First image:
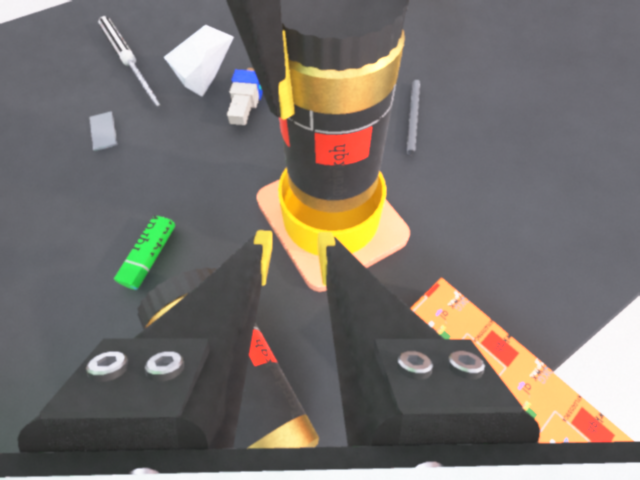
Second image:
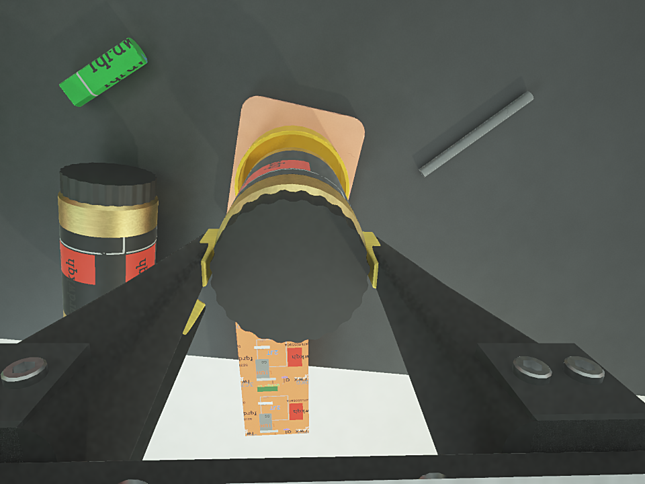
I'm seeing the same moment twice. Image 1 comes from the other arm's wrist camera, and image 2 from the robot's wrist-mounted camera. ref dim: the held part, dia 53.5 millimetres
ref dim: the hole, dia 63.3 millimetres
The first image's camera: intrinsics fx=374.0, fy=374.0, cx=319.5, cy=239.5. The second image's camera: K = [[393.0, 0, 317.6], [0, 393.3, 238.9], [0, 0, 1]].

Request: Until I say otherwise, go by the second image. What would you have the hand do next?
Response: It's lined up and straight, so slide it straight in.
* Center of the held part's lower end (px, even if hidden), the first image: (332, 177)
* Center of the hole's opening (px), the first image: (331, 187)
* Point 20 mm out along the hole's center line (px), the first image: (332, 166)
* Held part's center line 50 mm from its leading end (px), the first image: (334, 111)
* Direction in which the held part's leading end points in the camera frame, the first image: [0.02, 0.49, 0.87]
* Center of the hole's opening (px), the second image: (292, 189)
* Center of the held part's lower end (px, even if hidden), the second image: (292, 195)
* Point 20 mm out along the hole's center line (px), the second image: (292, 199)
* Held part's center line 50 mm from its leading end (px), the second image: (292, 223)
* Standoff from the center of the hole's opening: 10.3 mm
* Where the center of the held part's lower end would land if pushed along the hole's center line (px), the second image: (292, 190)
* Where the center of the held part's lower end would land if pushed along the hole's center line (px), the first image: (332, 187)
